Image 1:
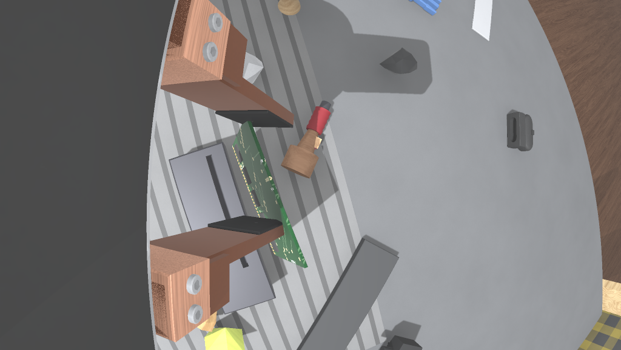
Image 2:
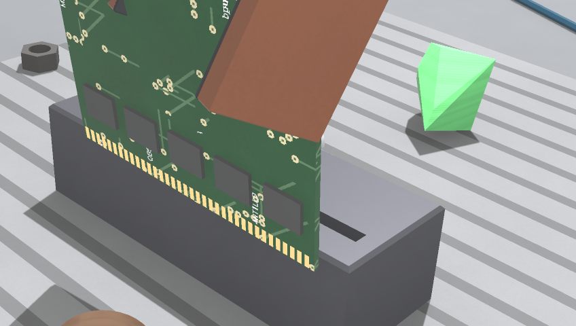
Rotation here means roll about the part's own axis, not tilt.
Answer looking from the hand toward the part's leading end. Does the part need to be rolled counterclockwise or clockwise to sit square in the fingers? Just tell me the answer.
clockwise
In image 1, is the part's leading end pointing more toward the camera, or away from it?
away
